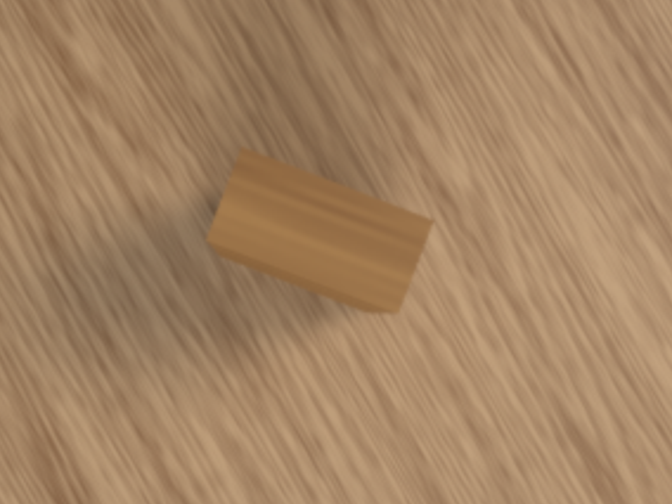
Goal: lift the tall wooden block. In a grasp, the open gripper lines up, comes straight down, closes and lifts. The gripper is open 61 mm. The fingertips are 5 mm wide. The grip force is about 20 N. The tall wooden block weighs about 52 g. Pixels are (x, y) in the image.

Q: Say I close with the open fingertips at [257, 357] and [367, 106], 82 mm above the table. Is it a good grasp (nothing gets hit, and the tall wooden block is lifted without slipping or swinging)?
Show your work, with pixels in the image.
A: Way in: clear.
The fingers overlap it by 7 mm from their tips.
Width at the pads: 21 mm
Once gripped, the pads press on it head-on.
Weight: about 52 g
Center of mass: [312, 241], 2 mm horizontally from the middle of where it's gripped
The pads can hold that.
Answer: Yes.
